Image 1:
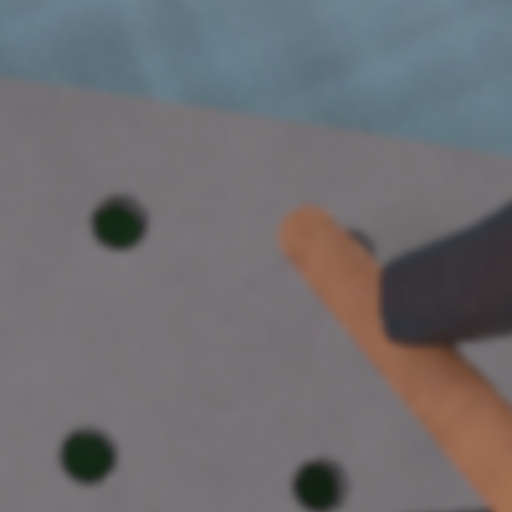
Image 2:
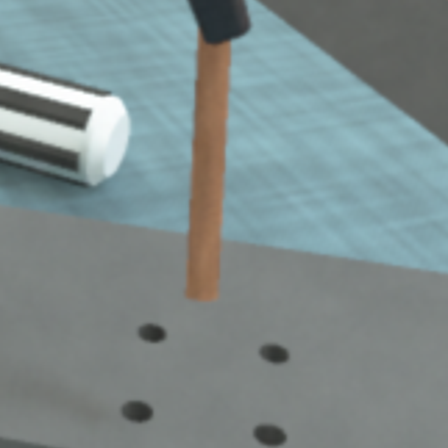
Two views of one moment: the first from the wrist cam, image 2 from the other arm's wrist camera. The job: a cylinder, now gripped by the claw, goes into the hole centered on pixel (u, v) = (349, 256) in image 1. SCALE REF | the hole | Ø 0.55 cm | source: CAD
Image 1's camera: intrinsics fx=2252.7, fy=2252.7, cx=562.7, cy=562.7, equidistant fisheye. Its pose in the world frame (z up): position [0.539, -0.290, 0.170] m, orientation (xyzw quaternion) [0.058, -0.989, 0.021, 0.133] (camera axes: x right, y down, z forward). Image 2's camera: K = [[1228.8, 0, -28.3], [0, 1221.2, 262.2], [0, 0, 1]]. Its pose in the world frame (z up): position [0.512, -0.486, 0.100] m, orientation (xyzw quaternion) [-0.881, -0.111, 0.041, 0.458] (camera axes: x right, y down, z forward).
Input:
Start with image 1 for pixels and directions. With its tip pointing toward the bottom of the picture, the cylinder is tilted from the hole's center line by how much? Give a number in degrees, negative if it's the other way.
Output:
-22.8
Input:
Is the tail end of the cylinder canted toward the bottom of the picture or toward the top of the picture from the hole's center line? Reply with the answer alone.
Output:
down
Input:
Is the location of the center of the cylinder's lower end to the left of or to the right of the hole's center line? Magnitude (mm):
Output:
8 mm left
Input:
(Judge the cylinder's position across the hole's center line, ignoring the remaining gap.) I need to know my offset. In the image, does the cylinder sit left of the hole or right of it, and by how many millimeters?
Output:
Left of it, 8 mm
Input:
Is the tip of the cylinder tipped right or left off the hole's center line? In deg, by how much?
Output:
3.8° left
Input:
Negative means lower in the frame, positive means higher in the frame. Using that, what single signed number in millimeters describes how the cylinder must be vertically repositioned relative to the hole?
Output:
+2 mm
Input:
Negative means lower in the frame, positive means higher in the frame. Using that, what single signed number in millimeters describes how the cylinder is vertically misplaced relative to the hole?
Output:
-2 mm
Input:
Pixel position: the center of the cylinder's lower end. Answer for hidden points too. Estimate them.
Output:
(307, 235)
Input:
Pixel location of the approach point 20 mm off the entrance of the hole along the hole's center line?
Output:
(389, 219)
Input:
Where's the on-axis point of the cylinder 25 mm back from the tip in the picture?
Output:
(376, 313)
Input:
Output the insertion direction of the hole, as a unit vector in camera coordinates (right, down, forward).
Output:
[-0.27, 0.03, 0.96]
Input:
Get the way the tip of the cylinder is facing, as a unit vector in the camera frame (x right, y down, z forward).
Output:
[-0.31, -0.36, 0.88]
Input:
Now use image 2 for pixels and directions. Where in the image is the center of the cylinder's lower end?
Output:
(201, 297)
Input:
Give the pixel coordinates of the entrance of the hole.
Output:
(137, 411)
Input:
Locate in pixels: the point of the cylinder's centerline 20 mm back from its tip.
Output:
(207, 172)
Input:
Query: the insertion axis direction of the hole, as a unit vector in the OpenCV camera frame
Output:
[-0.03, 0.82, 0.58]
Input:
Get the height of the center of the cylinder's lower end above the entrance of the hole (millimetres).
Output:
23
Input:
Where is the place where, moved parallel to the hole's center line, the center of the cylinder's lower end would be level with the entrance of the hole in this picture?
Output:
(182, 407)
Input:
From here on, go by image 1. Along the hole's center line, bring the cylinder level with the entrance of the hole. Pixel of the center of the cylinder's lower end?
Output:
(268, 276)
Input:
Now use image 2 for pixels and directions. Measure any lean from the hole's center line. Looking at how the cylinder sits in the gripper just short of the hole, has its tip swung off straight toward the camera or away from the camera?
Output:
Its tip has swung 22.4° toward the camera.
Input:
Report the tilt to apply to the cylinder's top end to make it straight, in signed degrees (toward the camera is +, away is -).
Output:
+22.4°
